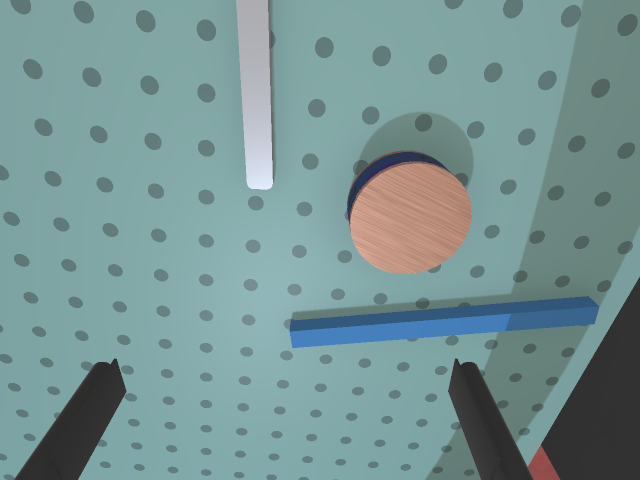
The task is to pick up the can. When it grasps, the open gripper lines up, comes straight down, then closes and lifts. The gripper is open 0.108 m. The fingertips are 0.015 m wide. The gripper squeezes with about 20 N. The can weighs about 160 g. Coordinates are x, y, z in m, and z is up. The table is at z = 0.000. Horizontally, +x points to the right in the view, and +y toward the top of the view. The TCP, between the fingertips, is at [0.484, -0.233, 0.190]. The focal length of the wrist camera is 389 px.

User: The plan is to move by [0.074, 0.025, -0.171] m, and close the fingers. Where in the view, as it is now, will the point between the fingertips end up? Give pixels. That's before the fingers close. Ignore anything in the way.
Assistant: [410, 160]

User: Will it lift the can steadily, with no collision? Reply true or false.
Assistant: false

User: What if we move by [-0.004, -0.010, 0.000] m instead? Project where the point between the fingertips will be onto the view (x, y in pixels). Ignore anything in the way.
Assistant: [275, 396]

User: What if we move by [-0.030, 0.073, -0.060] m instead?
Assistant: [211, 114]

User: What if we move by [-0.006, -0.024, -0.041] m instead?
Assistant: [281, 346]

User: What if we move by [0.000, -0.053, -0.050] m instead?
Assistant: [298, 376]
